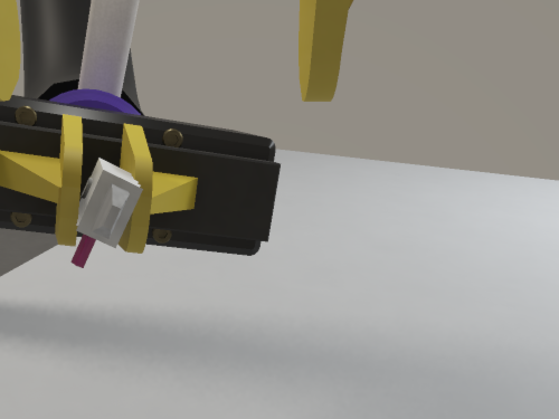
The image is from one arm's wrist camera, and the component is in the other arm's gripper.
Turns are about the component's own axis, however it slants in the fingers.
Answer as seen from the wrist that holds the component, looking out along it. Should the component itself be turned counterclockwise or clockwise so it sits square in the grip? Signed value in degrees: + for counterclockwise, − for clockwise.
-19
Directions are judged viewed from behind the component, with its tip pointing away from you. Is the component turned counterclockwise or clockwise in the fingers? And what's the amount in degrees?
19° counterclockwise
